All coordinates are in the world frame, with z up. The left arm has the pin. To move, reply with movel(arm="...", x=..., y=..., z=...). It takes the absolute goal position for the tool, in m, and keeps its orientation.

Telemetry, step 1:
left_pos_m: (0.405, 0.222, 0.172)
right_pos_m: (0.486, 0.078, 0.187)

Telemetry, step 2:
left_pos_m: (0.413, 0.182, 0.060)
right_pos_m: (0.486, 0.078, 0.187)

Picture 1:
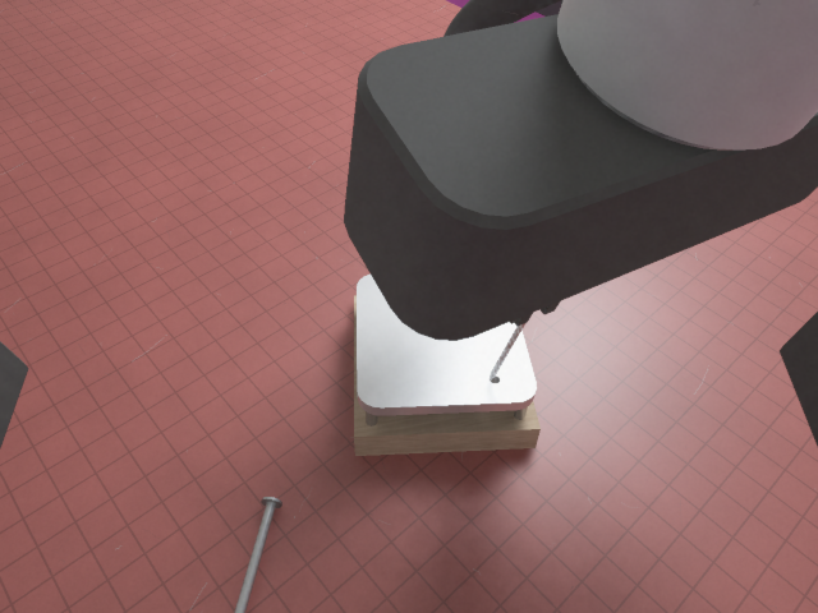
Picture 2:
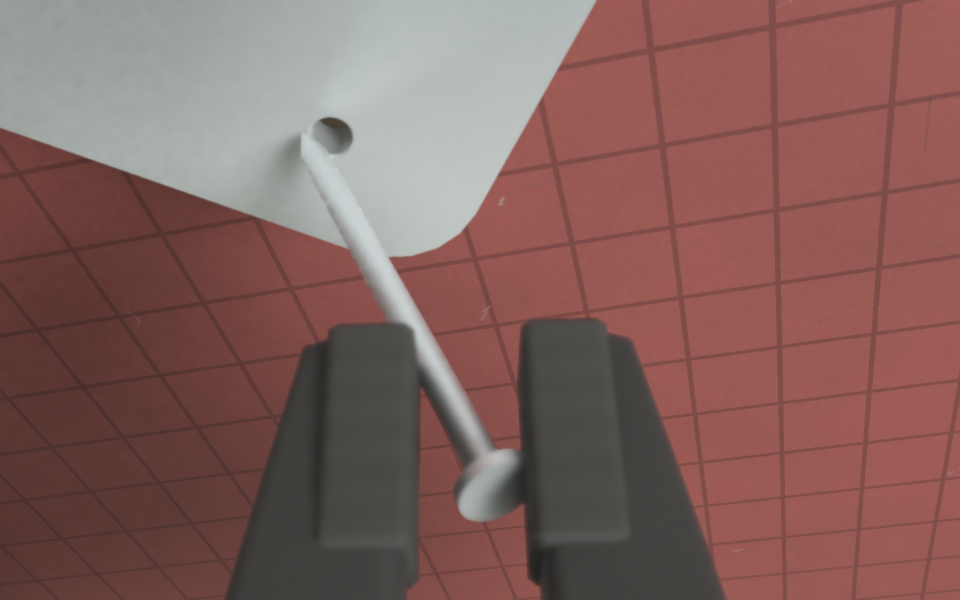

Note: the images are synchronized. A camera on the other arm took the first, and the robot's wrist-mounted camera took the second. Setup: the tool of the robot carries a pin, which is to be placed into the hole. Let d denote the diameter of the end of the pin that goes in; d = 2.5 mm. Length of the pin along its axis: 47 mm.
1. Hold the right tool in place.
movel(arm="right", x=0.486, y=0.078, z=0.187)
